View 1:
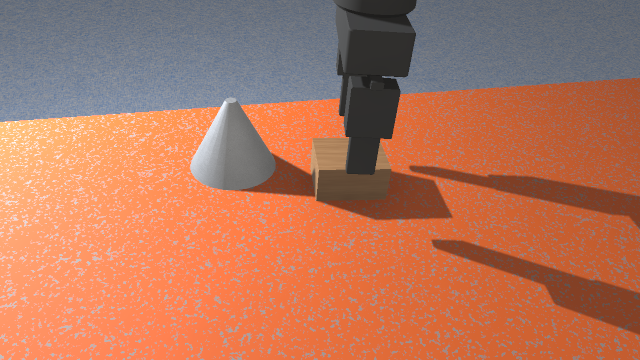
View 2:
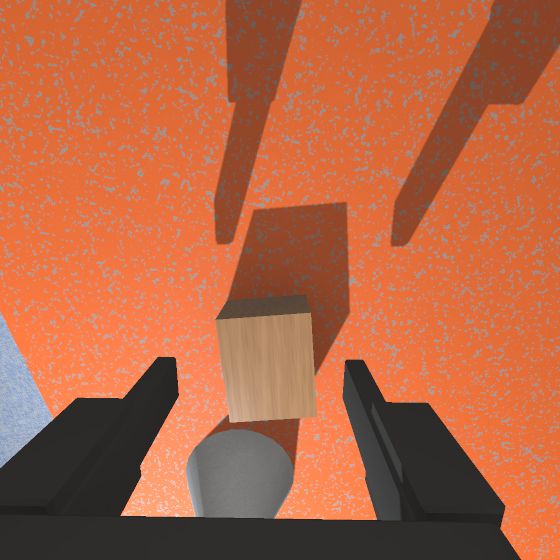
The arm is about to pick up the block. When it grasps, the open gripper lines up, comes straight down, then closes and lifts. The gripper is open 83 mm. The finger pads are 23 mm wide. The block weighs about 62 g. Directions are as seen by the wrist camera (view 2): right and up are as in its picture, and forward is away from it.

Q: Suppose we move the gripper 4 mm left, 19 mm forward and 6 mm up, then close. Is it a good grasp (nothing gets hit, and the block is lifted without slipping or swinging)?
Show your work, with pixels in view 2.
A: Open fingertips: (183, 353) and (328, 355)
Their height above the table: 24 mm
Way in: clear.
The fingers overlap it by 10 mm from their tips.
Width at the pads: 51 mm
Once gripped, the pads press on it head-on.
Weight: about 62 g
Center of mass: (269, 355), 4 mm horizontally from the middle of where it's gripped
The pads can hold that.
Answer: Yes
